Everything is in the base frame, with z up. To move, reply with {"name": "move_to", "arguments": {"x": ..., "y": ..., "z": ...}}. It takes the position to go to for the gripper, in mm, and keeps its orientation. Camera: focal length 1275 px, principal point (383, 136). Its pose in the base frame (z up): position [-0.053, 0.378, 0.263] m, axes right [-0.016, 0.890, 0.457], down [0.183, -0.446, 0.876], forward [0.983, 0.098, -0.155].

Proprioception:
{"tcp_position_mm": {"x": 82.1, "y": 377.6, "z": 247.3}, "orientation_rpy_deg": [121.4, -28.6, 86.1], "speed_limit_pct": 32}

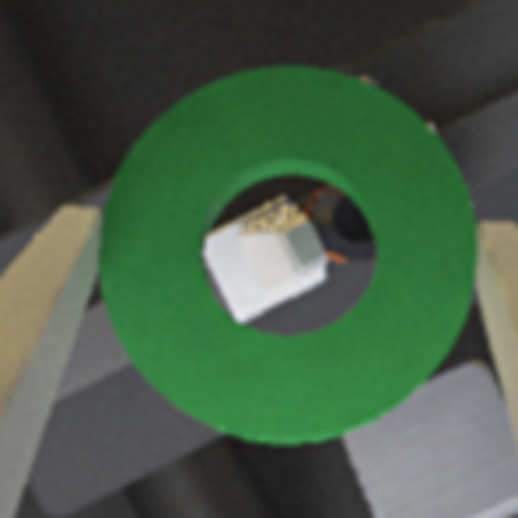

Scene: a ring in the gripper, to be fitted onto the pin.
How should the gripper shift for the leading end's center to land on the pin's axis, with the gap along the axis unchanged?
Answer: {"name": "move_to", "arguments": {"x": 82.0, "y": 386.2, "z": 246.9}}
